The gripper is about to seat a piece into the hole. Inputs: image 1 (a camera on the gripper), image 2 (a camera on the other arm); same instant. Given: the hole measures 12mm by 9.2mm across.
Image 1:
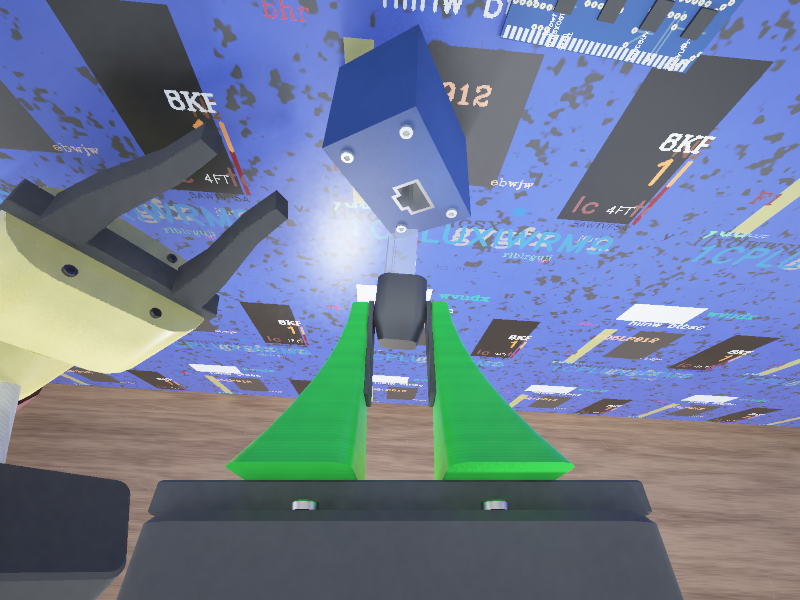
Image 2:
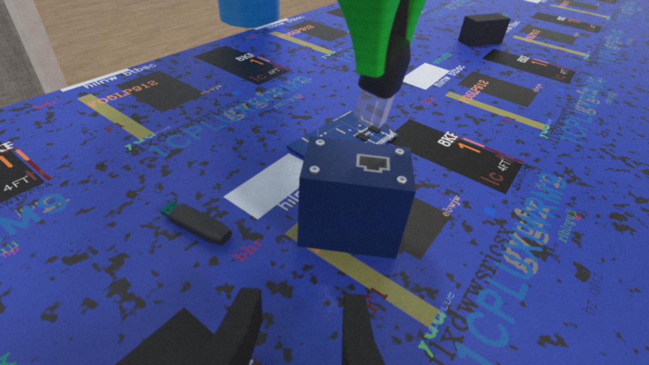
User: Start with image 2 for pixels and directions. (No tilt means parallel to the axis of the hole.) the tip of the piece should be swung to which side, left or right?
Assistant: right

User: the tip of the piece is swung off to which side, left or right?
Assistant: left

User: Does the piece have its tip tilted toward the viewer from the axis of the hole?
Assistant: no

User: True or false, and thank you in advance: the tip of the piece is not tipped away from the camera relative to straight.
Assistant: False

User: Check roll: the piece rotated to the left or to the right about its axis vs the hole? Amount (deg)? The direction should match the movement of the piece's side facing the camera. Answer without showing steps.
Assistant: left, 27.0°

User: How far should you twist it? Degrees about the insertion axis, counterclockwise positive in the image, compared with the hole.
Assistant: +27.0
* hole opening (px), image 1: (414, 197)
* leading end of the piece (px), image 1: (406, 238)
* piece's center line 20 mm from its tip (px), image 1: (401, 299)
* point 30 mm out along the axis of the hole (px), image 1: (411, 271)
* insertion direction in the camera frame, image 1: [0.04, -0.87, 0.49]
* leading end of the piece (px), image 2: (369, 118)
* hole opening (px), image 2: (373, 162)
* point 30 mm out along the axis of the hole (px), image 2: (384, 100)
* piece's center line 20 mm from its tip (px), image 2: (382, 75)
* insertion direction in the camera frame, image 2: [-0.06, 0.77, 0.63]
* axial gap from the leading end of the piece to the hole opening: 2.09 cm
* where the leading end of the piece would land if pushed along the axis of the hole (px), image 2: (362, 160)
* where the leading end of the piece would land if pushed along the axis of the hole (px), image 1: (408, 188)

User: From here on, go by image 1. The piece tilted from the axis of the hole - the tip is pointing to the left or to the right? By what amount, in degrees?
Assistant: right, 2.4°

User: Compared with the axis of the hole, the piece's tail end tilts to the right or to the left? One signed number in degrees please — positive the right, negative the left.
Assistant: -2.4

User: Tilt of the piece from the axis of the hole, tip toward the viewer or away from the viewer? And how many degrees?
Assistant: toward, 7.7°
